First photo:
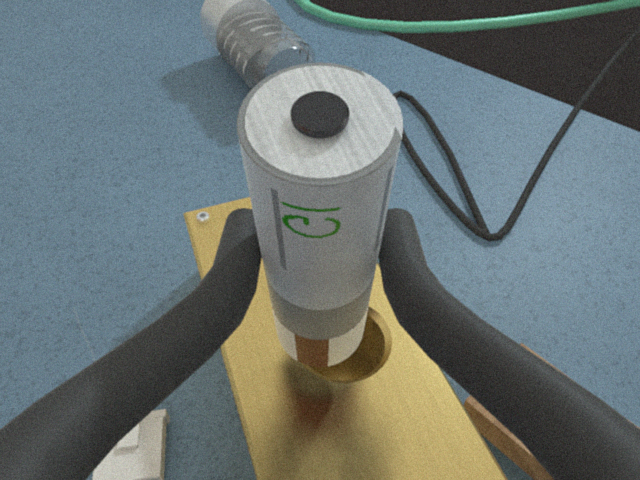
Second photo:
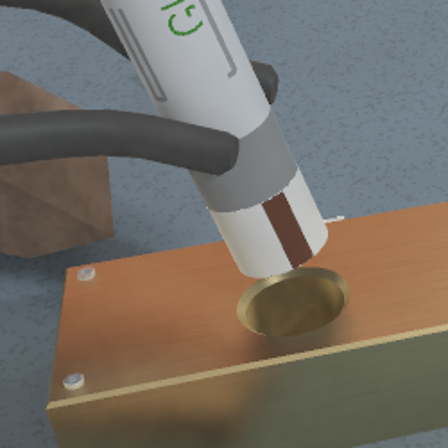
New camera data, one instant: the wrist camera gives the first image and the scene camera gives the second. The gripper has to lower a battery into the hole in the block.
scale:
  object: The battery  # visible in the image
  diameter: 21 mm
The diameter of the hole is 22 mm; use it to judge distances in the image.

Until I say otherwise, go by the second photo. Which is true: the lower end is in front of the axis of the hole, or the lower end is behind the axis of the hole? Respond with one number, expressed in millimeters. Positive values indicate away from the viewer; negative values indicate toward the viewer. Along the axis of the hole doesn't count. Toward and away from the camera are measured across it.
6.3
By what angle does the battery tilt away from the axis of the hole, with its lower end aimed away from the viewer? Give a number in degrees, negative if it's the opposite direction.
-5
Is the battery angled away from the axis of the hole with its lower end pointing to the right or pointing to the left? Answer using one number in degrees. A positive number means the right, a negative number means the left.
12
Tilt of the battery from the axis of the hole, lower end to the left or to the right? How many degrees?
right, 12 deg
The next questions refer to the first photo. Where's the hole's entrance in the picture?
[342, 338]
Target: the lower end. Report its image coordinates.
[320, 324]
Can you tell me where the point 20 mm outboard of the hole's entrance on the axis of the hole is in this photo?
[345, 289]
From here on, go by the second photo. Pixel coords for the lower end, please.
[284, 249]
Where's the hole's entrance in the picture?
[294, 300]
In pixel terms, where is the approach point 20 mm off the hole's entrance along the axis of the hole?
[278, 227]
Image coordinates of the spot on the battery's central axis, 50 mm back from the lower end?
[189, 57]
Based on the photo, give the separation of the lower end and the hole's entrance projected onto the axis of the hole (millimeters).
9.8 mm
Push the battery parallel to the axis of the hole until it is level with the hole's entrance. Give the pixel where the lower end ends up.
[291, 284]
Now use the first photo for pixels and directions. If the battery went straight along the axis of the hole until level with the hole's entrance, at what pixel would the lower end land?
[320, 346]
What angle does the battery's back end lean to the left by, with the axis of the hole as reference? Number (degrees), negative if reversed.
-1
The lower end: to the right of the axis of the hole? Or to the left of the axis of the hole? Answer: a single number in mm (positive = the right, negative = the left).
-5.7
